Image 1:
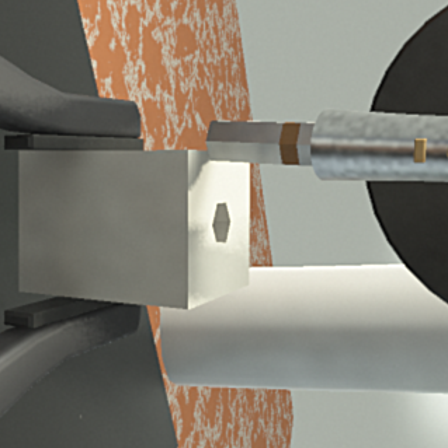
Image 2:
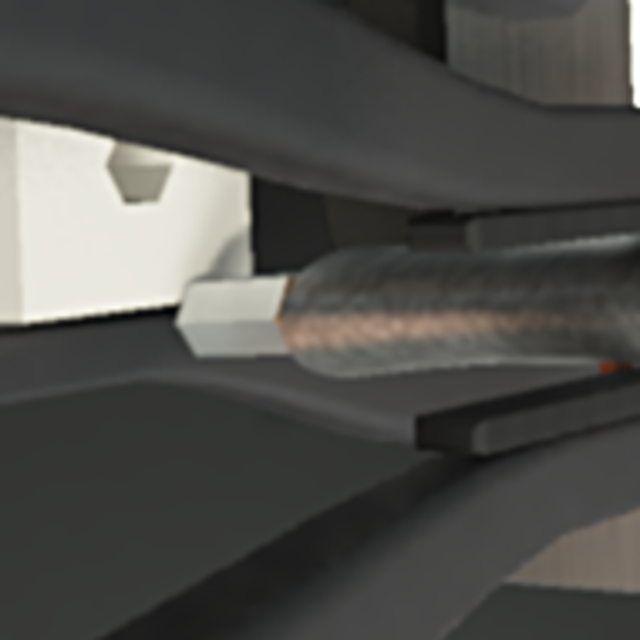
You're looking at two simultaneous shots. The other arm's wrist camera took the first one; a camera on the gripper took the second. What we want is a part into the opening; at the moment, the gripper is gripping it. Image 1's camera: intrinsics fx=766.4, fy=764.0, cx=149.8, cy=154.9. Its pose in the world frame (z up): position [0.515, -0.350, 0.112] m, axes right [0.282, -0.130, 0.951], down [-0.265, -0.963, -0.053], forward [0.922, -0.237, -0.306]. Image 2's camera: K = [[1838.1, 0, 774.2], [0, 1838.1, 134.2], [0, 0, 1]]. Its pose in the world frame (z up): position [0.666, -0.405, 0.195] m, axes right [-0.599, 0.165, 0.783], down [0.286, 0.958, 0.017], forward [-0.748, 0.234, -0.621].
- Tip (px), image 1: (214,140)
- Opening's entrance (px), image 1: (221,223)
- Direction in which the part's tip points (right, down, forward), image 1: [-0.89, -0.04, 0.45]
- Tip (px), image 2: (207,317)
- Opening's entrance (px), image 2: (140,164)
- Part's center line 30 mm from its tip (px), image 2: (579,300)
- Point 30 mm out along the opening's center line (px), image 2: (526,147)
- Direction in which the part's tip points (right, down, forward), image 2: [-0.87, 0.08, 0.49]
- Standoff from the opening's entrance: 1 mm
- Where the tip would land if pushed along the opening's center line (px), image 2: (197,317)
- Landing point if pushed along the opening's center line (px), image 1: (207,140)
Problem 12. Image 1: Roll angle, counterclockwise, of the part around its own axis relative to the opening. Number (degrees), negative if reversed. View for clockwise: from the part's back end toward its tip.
3
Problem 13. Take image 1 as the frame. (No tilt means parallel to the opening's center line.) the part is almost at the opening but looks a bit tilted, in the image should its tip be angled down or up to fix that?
its tip should be angled down.
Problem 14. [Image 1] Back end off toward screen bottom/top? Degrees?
Toward screen bottom, 2°
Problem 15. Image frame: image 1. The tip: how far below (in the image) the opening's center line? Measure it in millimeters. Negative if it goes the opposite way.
-10
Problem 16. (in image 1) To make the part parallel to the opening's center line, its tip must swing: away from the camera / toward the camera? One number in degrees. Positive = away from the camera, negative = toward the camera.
2
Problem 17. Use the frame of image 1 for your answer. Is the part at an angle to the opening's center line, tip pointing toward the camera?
Yes
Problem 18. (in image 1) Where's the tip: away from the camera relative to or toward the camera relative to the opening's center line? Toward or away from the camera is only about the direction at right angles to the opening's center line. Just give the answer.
Toward
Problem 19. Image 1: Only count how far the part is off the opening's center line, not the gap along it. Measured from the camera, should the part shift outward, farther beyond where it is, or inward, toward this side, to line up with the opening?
Outward
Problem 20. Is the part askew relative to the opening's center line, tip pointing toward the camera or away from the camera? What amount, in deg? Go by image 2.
Away, 2°
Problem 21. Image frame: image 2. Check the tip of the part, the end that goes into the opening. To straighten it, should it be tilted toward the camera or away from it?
Toward the camera
